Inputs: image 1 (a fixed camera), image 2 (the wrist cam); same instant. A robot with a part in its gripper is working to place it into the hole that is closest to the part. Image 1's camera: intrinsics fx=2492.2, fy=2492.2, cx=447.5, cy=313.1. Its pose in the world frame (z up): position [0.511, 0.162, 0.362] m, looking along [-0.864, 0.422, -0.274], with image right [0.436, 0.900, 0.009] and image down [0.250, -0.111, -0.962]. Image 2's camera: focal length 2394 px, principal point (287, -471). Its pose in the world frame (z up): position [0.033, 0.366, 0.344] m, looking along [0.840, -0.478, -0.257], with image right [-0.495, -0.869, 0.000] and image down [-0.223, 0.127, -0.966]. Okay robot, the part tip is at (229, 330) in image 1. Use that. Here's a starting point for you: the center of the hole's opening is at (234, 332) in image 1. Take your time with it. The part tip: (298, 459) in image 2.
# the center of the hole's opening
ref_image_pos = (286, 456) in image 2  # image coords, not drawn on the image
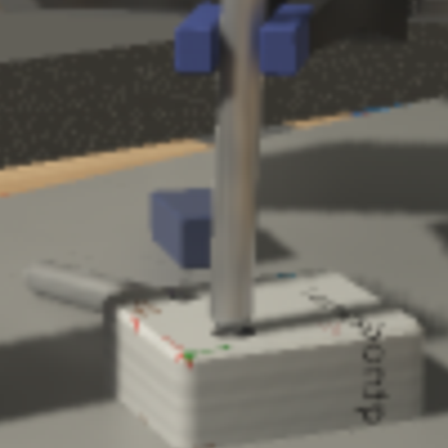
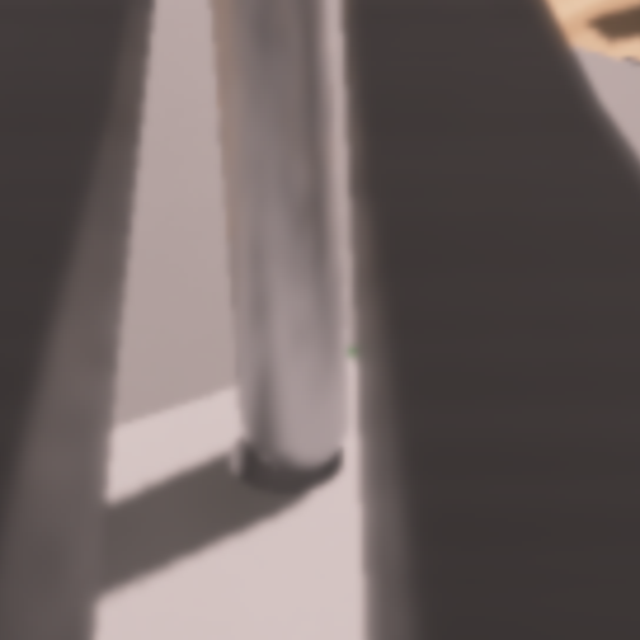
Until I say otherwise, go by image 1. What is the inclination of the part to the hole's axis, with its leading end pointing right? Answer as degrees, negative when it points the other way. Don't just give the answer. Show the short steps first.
Leading end at (229, 330)
50 mm back along its center line: (243, 24)
If it were straight, that would be at (225, 23)
The difference has a component of 17.8 px right
At about 6.42 px/mm, that's 17.8 / 6.42 = 2.8 mm
Its tail end leans asin(2.8 / 50) = 3° that way, so its leading end points left
=> -3

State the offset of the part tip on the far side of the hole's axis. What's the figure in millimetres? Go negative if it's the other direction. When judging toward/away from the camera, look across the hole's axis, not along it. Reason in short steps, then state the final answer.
Image 1: leading end at (229, 330), hole at (234, 332)
Image 2: leading end at (298, 459), hole at (286, 456)
Let g be the gap along the axis, d the offset away from image 1's camera, and s the offset to the right in image 1
s ≈ -0.7 mm
In image 1 it looks 0.3 mm out along the axis: 0.96 g + 0.28 d = 0.3
In image 2 it looks -0.1 mm out along the axis: 0.81 g - 0.58 d - 0.09 s = -0.1
Solving: g = 0.2 mm, d = 0.5 mm
=> +0.5

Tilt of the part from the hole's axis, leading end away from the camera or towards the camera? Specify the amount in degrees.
Away, 1°

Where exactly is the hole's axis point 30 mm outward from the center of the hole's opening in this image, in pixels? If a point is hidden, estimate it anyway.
(231, 150)

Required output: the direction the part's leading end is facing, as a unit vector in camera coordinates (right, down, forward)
[-0.07, 0.96, 0.28]

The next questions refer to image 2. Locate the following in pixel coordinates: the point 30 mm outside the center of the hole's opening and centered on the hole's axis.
(286, 25)

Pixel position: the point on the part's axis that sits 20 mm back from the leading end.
(280, 176)

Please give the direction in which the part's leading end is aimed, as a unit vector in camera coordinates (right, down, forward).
[0.06, 0.97, 0.25]

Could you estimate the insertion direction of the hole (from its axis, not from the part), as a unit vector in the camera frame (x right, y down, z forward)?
[0.00, 0.97, 0.26]

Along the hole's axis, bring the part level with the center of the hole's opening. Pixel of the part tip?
(298, 461)

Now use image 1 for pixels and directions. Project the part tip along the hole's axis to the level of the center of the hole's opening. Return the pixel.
(229, 331)
